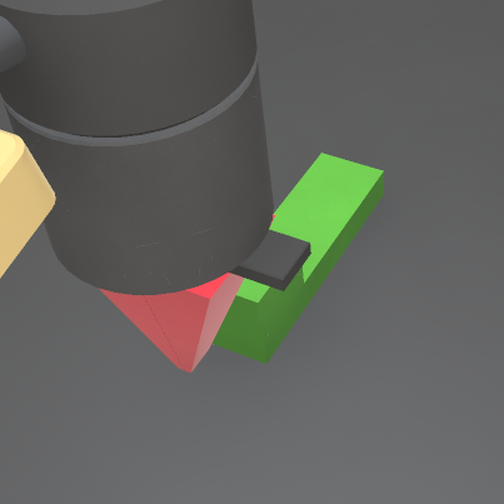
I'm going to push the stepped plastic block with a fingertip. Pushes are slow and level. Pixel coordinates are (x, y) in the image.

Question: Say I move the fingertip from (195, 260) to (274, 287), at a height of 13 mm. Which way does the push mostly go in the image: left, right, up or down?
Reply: right

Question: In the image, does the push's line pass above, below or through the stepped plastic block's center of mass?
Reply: Below it

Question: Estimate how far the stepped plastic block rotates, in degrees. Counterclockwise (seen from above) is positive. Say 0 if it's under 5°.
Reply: 29
